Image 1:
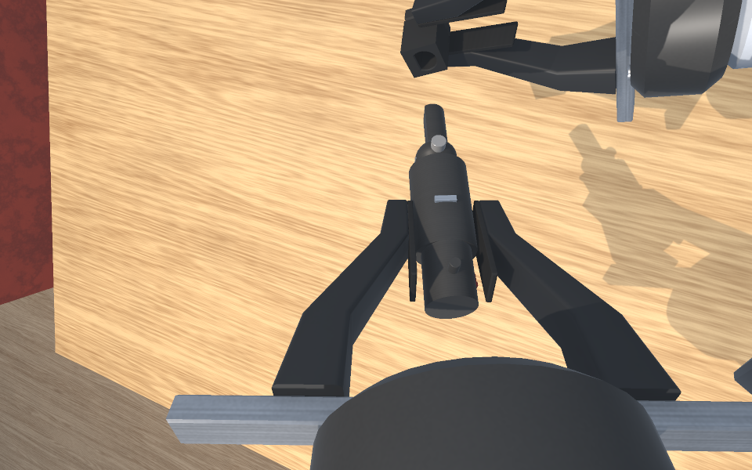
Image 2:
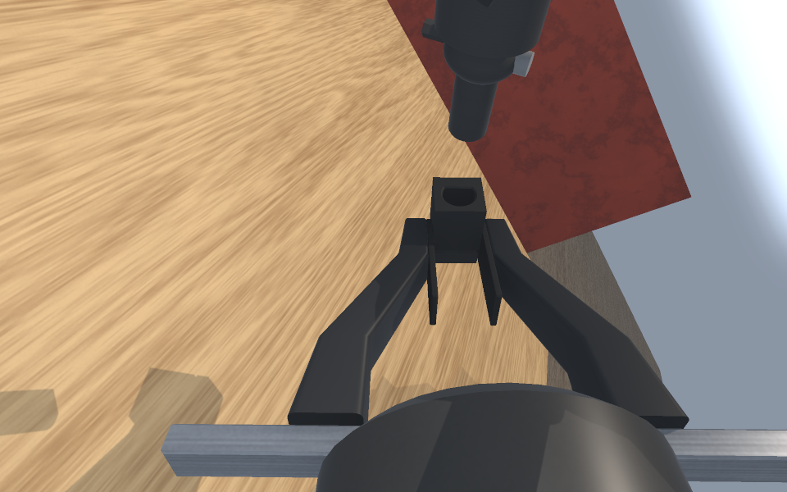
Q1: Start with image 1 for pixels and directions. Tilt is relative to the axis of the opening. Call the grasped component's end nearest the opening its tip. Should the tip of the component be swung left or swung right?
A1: It should be swung right.

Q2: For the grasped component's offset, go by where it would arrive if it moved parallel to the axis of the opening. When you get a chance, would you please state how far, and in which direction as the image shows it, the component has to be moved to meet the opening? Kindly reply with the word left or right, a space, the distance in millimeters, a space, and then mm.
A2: left 4 mm

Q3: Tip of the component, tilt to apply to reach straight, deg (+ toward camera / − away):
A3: 5°

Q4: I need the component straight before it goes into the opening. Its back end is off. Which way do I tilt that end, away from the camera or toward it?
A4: Away from the camera.

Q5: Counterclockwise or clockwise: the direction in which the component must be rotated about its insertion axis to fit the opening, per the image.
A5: counterclockwise

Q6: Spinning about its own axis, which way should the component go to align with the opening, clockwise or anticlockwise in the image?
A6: It should go anticlockwise.

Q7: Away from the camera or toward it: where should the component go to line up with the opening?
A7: Away from it
